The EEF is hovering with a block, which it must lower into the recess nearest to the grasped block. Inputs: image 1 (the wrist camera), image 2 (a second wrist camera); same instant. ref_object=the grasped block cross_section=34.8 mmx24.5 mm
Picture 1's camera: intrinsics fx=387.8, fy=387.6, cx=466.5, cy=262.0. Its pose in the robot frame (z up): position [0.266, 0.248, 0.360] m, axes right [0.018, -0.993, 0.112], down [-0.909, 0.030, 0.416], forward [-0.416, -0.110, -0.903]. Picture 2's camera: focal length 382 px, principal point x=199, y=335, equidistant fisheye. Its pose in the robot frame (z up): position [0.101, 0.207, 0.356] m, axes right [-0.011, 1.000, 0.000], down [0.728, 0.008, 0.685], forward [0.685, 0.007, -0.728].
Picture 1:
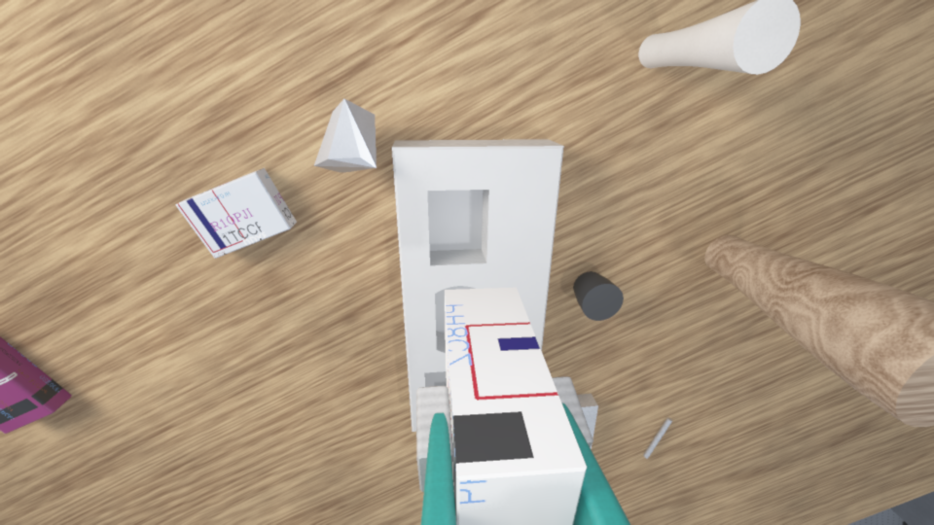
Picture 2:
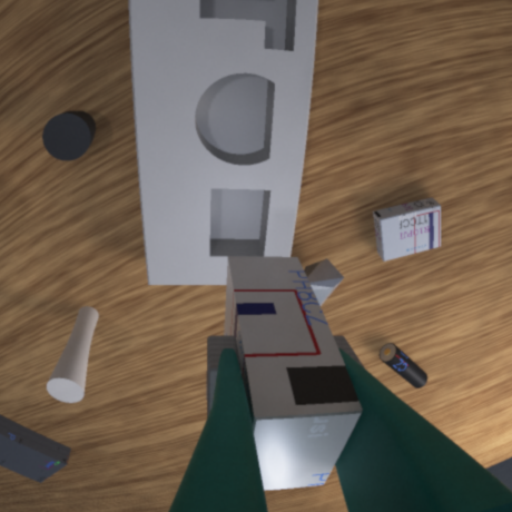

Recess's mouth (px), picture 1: x=458, y=228
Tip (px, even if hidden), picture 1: x=479, y=329
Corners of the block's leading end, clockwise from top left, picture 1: x=445, y=290, x=514, y=287, x=508, y=364, x=447, y=367
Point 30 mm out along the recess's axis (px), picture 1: x=464, y=250
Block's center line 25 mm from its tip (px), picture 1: x=488, y=379
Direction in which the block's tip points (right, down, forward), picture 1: [-0.09, -0.45, 0.89]
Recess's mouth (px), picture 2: x=239, y=224
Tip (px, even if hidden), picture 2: x=258, y=297
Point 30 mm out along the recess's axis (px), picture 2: x=244, y=251
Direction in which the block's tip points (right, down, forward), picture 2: [-0.03, -0.66, 0.75]
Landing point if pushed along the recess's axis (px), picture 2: x=240, y=208
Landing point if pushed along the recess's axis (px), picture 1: x=458, y=246
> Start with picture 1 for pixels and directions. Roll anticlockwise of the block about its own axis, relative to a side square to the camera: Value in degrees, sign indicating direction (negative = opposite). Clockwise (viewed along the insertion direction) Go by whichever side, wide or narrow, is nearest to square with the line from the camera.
-10
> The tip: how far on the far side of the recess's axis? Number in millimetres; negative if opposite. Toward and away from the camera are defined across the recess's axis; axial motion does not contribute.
10
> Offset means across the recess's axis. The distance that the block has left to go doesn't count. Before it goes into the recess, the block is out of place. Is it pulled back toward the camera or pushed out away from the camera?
Pushed out
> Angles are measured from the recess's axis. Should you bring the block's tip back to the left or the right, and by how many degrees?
The left, 2°
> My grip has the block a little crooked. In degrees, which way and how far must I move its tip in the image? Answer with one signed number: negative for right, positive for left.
2°
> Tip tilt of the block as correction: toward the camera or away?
As correction, the tip should be tilted 2° away from the camera.
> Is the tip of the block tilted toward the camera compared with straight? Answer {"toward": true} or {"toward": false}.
{"toward": true}
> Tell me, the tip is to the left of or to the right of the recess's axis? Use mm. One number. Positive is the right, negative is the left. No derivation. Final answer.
-2
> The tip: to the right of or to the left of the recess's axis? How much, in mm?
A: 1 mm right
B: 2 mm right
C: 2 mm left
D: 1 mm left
C
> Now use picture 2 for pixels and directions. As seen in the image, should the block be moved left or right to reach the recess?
Left
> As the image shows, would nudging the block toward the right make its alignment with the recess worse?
Yes
